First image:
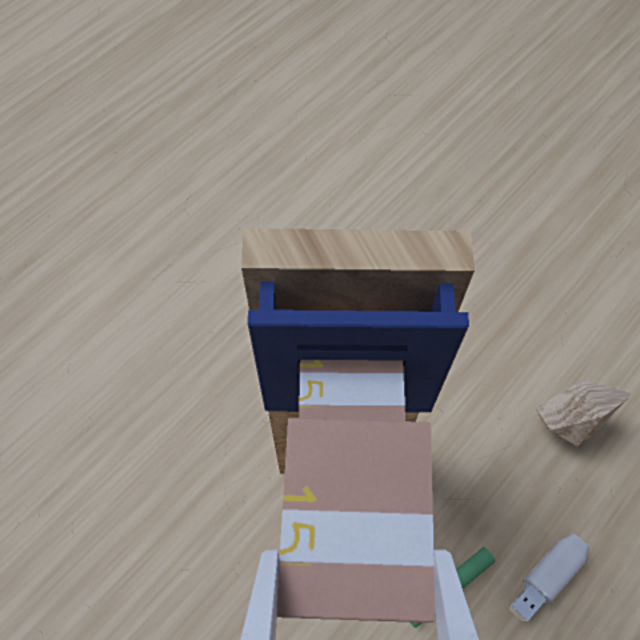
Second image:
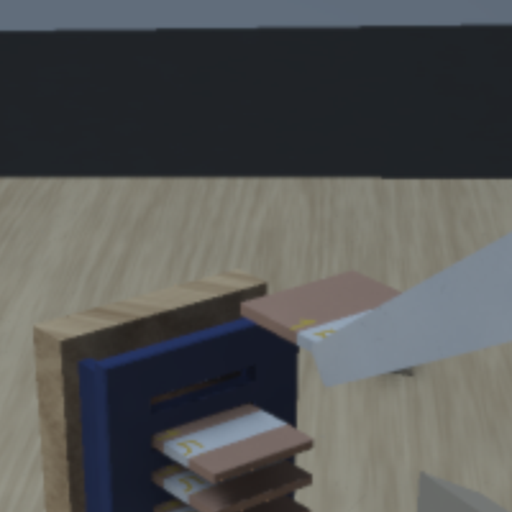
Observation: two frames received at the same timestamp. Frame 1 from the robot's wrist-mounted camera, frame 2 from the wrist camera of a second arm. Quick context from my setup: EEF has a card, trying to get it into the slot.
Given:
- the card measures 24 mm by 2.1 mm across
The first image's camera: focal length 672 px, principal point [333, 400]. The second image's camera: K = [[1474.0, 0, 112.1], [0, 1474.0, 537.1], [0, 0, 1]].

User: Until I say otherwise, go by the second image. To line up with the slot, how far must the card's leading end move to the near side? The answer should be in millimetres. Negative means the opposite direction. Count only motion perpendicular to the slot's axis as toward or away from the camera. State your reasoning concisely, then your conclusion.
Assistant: The second image: leading end at [297, 291], slot at [204, 389]
The first image: leading end at [359, 421], slot at [353, 348]
Let g be the gap along the axis, d the offset away from the second image's camera, and s the offset downward in the second image
s ≈ -23.3 mm
In the second image it looks 5.8 mm out along the axis: 0.68 g + 0.73 d + 0.04 s = 5.8
In the first image it looks 0.9 mm across the axis (right is positive): 0.8 d - 0.6 s = 0.9
Solving: g = 27.5 mm, d = -16.3 mm
So: -16.3
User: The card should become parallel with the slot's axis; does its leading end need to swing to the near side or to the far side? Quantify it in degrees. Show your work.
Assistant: Leading end at [297, 291]
10 mm back along its center line: [333, 309]
If it were straight, that would be at [335, 308]
The difference has a component of 0.8 px to the near side
At about 4.21 px/mm, that's 0.8 / 4.21 = 0.2 mm
Its tail end leans asin(0.2 / 10) = 1° that way, so its leading end points to the far side
So: near side, 1 degree
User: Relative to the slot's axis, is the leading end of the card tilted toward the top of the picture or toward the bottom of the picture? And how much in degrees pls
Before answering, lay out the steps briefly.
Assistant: Leading end at [297, 291]
10 mm back along its center line: [333, 309]
If it were straight, that would be at [335, 308]
The difference has a component of 2.0 px toward the bottom of the picture
At about 6.13 px/mm, that's 2.0 / 6.13 = 0.3 mm
Its tail end leans asin(0.3 / 10) = 2° that way, so its leading end points toward the top of the picture
So: up, 2 degrees
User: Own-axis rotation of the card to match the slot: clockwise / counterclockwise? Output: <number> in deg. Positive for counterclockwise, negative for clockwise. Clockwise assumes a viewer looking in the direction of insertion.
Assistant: -1
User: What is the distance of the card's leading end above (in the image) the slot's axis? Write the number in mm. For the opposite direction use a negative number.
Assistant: 23.3
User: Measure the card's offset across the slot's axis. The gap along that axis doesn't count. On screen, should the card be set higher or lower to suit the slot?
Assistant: lower
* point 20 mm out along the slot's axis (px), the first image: [354, 432]
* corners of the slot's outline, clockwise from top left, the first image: [297, 344], [409, 346], [407, 352], [297, 351]
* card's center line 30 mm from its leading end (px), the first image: [355, 606]
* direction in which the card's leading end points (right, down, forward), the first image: [0.03, -0.93, 0.36]
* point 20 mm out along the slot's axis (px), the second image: [268, 424]
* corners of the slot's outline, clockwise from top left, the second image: [151, 398], [255, 366], [254, 380], [151, 413]
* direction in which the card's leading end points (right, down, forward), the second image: [-0.52, -0.42, 0.74]
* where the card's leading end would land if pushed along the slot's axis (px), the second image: [200, 249]
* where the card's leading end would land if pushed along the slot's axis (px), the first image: [356, 279]
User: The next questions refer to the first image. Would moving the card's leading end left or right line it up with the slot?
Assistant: left
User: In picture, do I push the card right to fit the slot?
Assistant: No
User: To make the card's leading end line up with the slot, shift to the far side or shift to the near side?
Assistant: far side
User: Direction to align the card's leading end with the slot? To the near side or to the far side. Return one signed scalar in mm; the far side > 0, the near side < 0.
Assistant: 28.5
